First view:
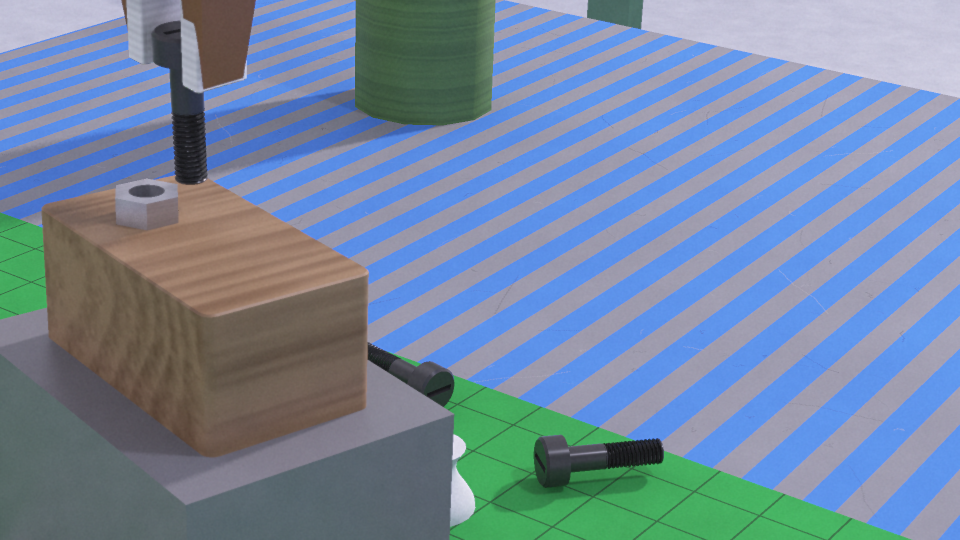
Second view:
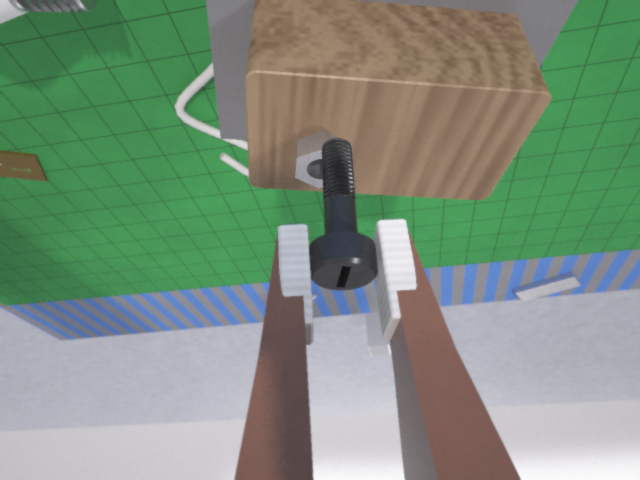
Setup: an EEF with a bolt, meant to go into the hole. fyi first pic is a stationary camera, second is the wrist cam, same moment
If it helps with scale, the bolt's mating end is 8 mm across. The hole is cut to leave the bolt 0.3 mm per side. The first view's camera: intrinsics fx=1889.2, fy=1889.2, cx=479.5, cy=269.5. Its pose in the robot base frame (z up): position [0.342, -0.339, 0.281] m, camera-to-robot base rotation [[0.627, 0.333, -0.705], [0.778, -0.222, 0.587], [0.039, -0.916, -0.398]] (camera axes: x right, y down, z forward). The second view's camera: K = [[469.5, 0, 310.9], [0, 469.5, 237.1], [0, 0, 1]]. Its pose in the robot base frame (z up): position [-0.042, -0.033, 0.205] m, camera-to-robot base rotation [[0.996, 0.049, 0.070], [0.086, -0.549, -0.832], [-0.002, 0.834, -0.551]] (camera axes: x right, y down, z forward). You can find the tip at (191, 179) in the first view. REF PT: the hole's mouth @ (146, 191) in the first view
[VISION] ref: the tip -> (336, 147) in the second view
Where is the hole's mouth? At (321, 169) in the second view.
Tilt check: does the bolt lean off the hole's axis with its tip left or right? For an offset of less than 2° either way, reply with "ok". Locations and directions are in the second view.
ok

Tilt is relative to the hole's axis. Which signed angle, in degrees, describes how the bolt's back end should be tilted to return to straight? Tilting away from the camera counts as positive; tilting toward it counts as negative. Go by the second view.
-2°

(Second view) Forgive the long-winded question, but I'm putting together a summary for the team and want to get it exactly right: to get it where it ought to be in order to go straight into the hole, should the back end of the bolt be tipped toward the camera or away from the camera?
Toward

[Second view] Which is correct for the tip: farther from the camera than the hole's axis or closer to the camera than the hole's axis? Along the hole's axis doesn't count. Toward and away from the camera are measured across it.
Closer

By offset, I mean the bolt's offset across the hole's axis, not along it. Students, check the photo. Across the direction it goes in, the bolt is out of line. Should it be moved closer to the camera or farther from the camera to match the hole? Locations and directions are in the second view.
Farther
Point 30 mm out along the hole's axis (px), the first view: (142, 70)
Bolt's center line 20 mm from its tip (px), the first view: (187, 100)
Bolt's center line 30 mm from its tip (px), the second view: (341, 247)
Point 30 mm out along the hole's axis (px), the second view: (323, 261)
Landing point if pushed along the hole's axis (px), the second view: (336, 142)
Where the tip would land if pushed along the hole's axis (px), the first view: (191, 185)

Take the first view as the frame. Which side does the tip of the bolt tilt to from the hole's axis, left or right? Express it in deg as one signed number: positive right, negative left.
1

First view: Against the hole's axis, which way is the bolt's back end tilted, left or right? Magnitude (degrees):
Left, 1°
